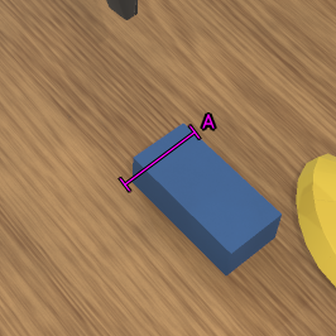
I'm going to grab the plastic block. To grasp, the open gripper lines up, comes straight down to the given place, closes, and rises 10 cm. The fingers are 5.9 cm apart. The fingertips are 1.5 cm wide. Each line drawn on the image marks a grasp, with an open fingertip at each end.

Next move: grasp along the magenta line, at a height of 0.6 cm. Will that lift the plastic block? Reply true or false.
true
